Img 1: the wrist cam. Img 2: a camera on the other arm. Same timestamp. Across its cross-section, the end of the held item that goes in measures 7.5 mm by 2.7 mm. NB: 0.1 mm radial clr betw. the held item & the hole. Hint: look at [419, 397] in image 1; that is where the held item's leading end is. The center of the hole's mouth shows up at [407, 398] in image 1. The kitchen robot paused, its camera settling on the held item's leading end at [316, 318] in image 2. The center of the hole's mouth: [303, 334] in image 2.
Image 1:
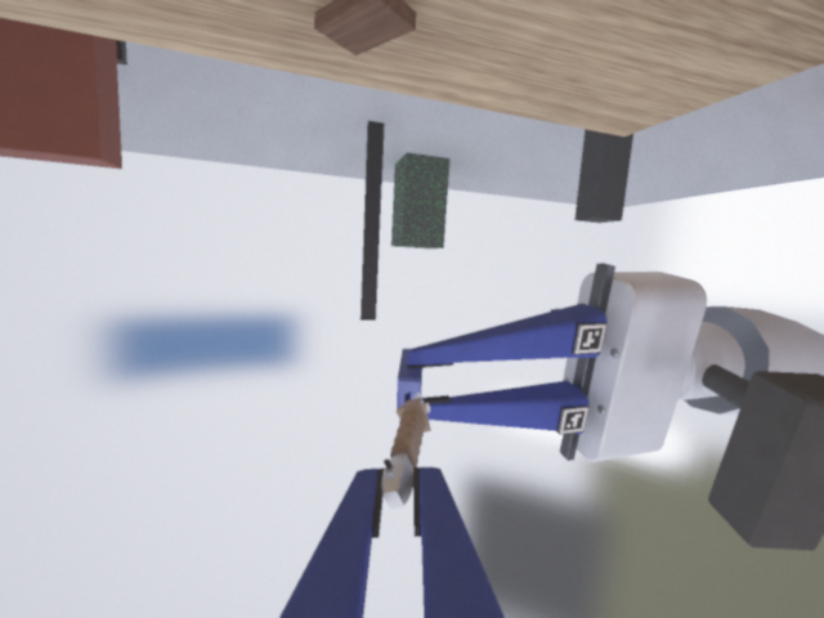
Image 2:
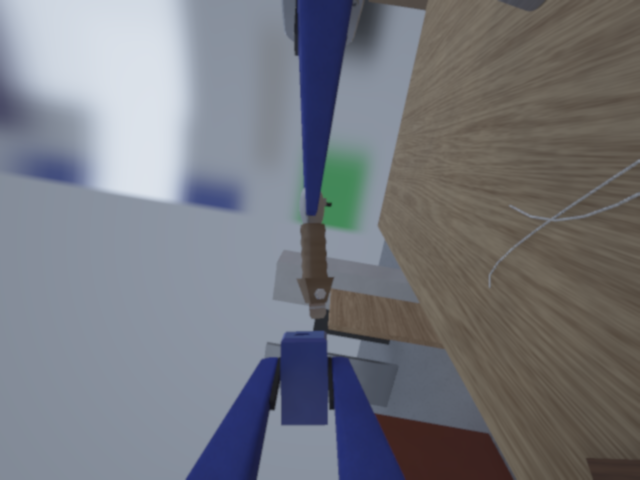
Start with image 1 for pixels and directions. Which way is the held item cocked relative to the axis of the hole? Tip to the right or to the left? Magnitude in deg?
right, 6°
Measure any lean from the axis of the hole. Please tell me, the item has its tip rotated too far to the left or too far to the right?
Too far to the right.
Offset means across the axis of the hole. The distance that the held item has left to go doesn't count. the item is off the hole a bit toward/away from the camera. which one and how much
toward, 6.3 mm
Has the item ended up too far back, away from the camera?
No
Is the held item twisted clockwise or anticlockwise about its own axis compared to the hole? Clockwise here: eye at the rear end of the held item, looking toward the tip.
anticlockwise
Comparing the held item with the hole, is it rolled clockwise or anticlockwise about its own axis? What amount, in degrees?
anticlockwise, 24°
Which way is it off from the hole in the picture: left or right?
Right
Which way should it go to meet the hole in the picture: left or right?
Left
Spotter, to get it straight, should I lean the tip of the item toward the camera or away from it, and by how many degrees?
Away from the camera, 2°
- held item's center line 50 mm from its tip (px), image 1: [397, 485]
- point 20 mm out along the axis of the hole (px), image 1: [405, 424]
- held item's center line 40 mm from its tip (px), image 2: [312, 223]
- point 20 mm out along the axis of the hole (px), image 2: [302, 288]
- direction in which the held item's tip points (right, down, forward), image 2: [0.05, 0.99, -0.13]
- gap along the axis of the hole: 8.2 mm
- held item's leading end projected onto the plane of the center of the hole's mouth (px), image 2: [316, 338]
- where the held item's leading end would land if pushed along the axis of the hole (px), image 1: [419, 388]
